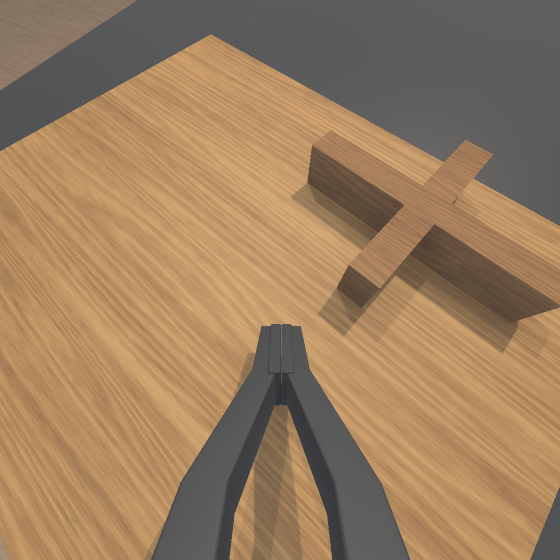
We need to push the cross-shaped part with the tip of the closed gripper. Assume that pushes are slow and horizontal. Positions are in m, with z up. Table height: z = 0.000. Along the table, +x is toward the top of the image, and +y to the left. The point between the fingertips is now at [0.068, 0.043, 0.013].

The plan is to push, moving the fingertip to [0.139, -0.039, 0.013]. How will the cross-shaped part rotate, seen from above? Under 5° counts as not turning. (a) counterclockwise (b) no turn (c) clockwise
b

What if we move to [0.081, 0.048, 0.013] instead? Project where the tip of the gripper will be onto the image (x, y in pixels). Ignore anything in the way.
[272, 316]

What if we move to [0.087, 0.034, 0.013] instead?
[297, 306]

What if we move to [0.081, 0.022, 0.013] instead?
[318, 317]
